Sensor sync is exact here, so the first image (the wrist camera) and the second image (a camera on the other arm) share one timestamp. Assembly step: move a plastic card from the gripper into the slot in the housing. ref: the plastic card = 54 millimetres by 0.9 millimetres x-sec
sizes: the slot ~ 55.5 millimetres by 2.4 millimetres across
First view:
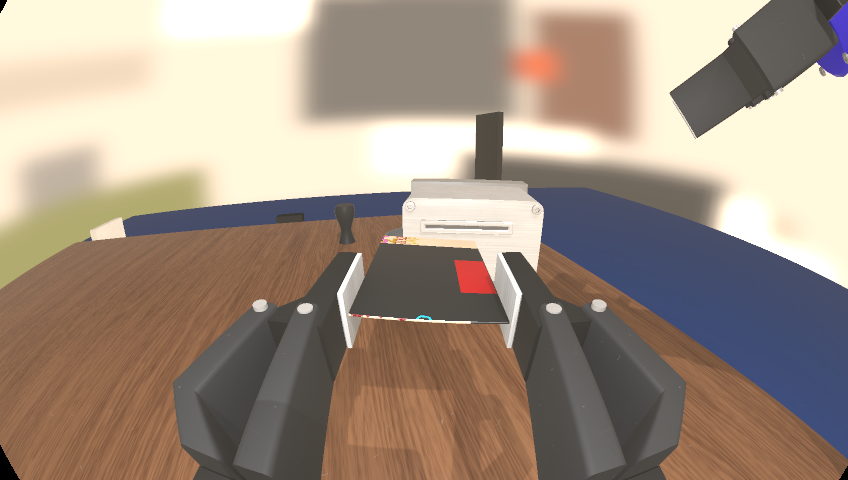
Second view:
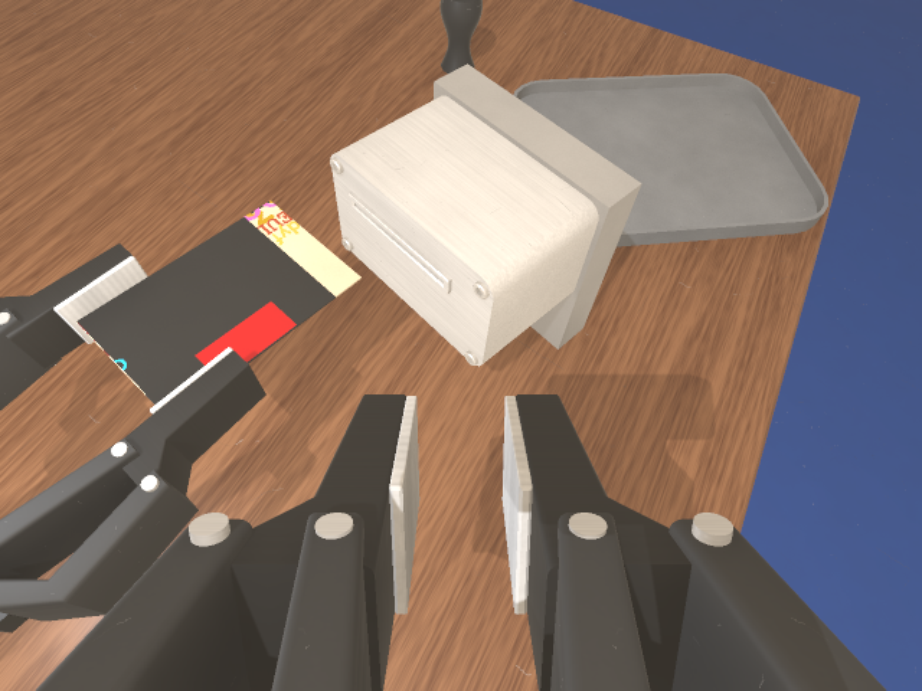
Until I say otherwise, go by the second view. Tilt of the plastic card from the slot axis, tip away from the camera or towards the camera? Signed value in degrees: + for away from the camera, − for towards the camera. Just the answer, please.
+3.5

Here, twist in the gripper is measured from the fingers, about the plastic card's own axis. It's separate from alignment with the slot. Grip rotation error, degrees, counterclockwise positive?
-3.7°

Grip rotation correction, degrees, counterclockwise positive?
+3.7°

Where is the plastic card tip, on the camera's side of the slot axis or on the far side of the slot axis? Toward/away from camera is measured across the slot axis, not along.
far side

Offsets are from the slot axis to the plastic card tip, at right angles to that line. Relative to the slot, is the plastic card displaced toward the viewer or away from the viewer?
Away from the viewer

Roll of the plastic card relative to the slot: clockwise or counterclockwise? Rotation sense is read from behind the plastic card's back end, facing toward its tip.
clockwise

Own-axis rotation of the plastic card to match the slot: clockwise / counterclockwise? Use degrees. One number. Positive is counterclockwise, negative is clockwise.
+3.5

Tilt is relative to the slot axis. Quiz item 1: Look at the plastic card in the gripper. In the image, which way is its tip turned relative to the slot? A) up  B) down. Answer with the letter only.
A

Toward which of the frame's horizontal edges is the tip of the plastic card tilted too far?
Toward the top edge
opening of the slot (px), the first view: (467, 227)
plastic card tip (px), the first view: (429, 238)
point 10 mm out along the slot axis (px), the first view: (467, 232)
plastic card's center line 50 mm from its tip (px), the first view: (429, 275)
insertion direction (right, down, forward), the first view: [0.08, -0.30, 0.95]
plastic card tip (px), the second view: (315, 238)
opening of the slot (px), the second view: (396, 242)
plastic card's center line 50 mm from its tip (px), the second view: (210, 309)
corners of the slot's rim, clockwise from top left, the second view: (352, 202), (442, 281), (442, 285), (353, 206)
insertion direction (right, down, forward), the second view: [0.72, -0.56, 0.40]
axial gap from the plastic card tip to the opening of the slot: 23.0 mm
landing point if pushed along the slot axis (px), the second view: (359, 211)
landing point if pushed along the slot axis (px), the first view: (432, 227)

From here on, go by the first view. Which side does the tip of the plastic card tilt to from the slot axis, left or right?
left

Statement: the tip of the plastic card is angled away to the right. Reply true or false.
false
